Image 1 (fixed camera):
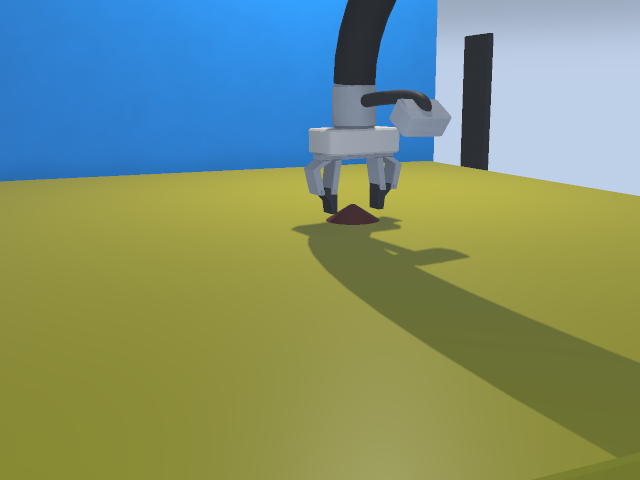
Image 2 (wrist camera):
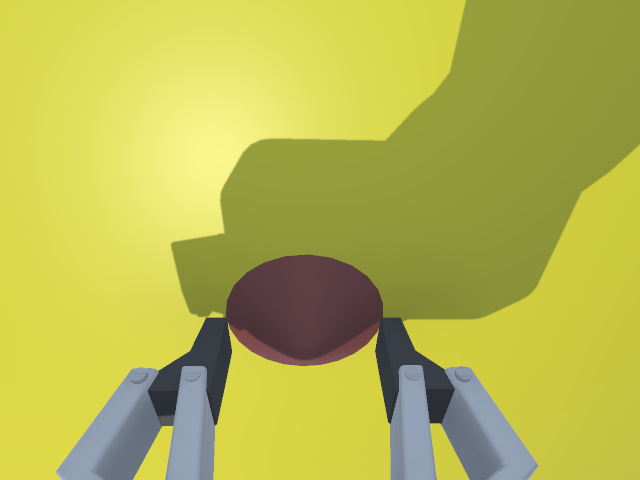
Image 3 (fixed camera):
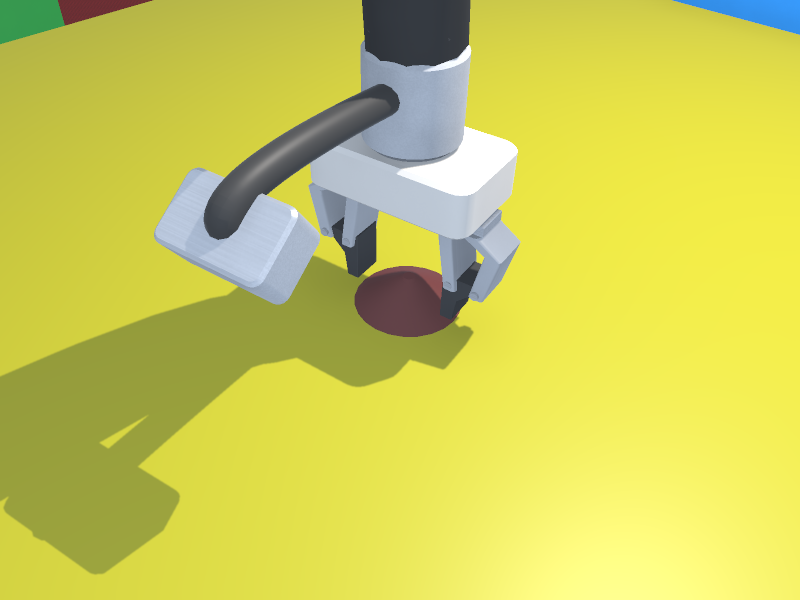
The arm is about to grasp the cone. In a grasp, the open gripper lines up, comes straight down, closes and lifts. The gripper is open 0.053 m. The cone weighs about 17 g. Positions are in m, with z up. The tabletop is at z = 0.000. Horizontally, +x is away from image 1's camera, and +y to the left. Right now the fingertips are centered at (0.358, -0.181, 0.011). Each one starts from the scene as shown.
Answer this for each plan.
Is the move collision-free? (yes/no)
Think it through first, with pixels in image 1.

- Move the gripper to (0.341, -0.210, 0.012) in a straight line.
Path of the gripper's tip: (353, 210) to (381, 212)
Height above the table: 0.011 m to 0.012 m
Nothing is in the way.
Answer: yes

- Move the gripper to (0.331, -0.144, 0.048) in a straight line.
Path of the gripper's tip: (353, 210) to (319, 180)
Height above the table: 0.011 m to 0.048 m
Nothing is in the way.
Answer: yes
